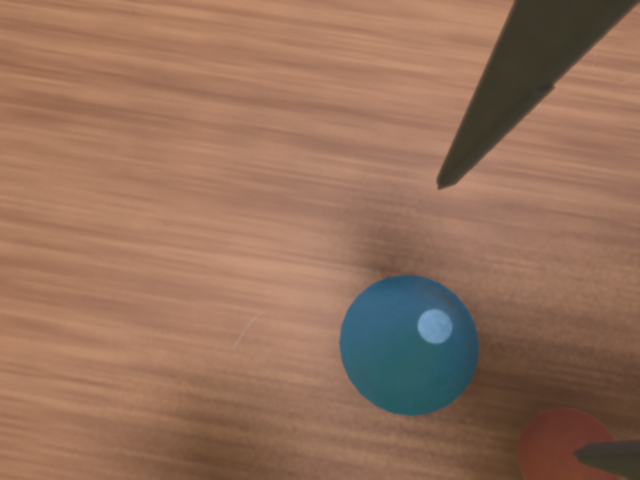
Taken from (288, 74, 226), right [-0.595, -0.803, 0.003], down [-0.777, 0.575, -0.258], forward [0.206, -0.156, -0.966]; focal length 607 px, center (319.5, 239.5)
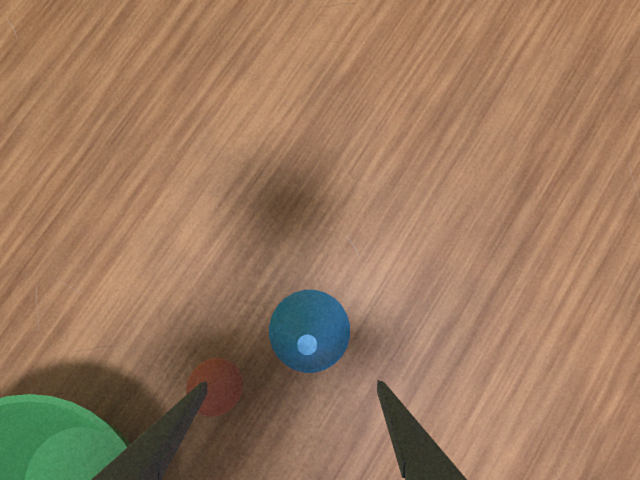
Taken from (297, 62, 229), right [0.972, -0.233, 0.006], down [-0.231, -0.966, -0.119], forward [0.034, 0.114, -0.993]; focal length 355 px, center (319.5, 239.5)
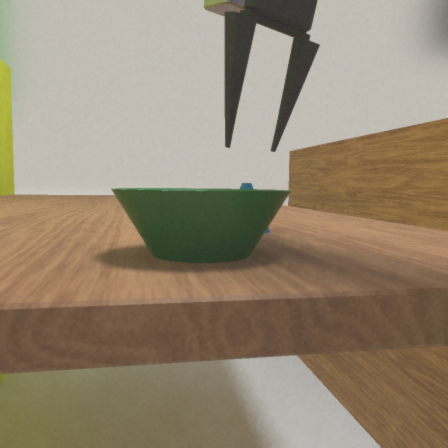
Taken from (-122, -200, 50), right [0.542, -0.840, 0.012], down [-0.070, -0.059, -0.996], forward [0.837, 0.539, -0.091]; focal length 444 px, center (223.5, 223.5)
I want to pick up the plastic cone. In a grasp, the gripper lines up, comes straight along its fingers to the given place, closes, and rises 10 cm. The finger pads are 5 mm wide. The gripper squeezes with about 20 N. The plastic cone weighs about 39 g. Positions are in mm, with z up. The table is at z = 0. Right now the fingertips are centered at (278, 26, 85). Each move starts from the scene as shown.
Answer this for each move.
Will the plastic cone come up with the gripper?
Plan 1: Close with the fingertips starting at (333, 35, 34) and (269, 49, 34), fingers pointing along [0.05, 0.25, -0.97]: No.
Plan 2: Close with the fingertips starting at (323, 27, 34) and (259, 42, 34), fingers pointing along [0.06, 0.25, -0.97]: Yes.
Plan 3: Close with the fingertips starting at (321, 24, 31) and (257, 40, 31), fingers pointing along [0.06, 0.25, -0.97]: Yes.
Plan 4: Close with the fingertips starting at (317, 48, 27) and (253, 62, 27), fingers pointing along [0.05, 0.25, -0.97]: No.
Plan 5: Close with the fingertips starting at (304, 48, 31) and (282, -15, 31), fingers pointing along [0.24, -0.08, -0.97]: No.
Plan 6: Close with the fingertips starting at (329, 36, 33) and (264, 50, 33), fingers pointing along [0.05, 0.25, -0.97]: No.
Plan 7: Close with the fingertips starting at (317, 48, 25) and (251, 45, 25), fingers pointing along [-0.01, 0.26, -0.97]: No.
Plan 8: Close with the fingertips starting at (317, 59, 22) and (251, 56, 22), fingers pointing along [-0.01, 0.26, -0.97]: No.
